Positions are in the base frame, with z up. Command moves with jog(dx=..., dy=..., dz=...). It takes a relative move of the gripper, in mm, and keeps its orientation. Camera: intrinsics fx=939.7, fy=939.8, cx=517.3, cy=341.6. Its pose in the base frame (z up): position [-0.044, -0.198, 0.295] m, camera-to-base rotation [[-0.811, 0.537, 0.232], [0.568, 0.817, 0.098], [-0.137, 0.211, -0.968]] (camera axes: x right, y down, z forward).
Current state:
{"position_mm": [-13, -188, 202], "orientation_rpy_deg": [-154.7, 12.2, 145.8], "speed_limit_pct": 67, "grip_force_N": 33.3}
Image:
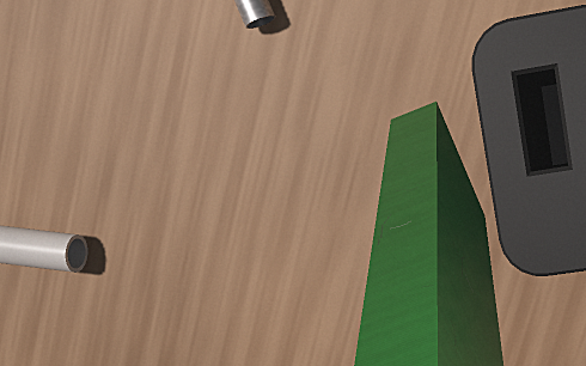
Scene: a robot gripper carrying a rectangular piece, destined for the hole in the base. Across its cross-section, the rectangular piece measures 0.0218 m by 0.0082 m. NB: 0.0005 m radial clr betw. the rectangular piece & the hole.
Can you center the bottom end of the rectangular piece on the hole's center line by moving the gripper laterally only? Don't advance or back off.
jog(dx=-14, dy=-2, dz=0)
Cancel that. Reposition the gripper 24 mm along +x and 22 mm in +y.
jog(dx=24, dy=22, dz=0)
